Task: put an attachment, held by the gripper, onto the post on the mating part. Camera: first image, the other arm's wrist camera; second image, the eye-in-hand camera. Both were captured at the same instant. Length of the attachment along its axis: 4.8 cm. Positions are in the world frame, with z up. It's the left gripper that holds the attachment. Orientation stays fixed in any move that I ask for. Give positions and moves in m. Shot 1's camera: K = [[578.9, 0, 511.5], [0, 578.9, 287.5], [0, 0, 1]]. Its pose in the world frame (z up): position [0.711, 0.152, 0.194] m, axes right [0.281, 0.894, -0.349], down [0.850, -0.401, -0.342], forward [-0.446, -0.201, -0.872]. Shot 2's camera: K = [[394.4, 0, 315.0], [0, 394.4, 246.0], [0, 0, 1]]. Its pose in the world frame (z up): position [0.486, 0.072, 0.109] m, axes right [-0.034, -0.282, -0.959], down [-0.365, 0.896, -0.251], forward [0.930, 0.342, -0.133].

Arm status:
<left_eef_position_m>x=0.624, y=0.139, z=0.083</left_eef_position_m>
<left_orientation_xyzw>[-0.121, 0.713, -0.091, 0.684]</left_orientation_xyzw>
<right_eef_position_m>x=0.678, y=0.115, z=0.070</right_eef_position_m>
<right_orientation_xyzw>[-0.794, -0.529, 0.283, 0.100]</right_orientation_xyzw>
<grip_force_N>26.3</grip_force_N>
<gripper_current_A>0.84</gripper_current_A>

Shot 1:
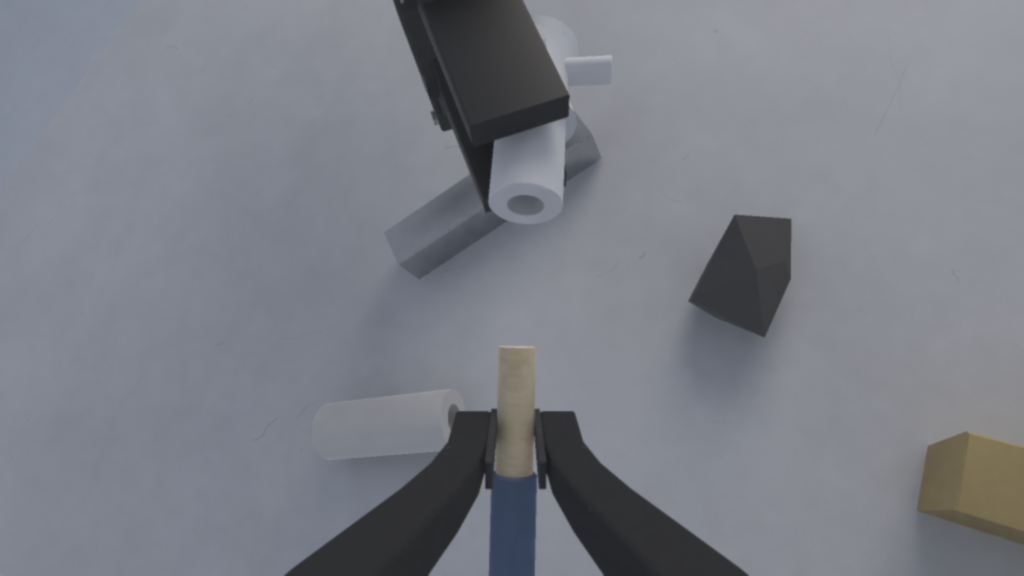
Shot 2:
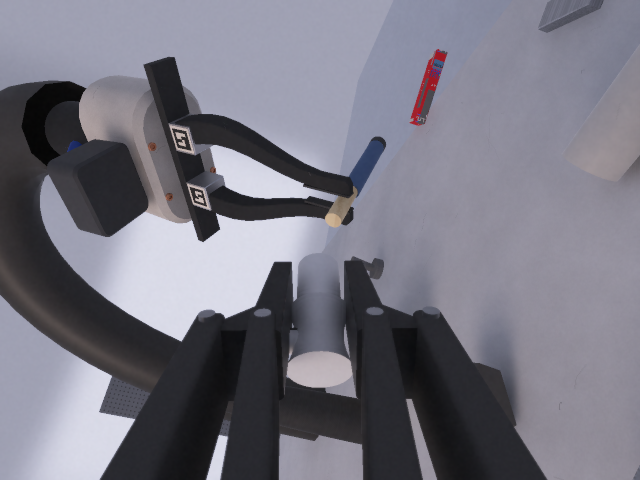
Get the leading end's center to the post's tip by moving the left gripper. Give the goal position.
x=0.653, y=0.126, z=0.078
